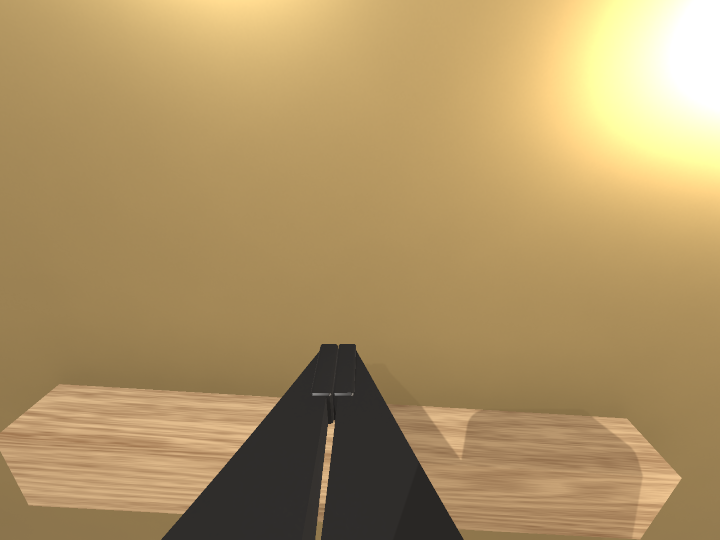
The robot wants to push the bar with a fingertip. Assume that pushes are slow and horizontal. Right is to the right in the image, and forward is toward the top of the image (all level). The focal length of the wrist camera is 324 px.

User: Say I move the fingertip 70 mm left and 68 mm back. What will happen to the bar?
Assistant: It slides, and turns counterclockwise by about 15° (seen from above).
